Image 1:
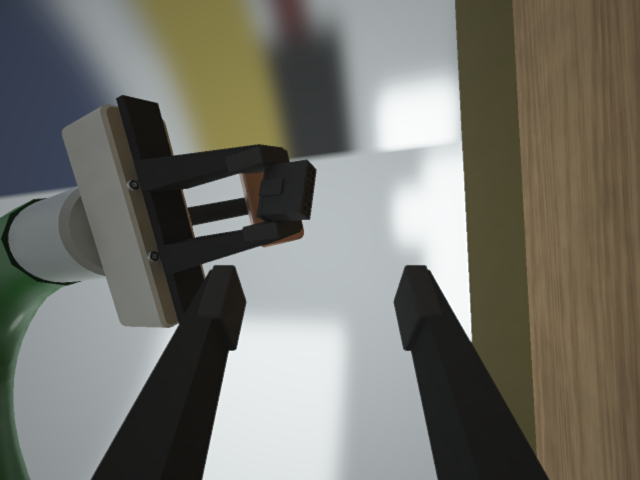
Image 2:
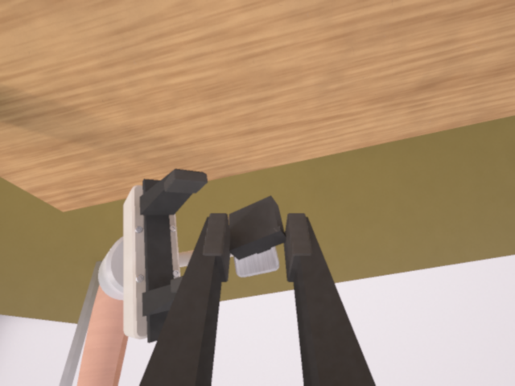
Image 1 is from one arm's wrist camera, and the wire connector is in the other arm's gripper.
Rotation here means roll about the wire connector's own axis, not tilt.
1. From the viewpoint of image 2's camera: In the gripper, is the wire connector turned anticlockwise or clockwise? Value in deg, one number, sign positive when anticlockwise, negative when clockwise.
27.6
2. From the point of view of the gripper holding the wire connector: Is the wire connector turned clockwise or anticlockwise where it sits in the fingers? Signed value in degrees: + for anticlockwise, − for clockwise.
27.6
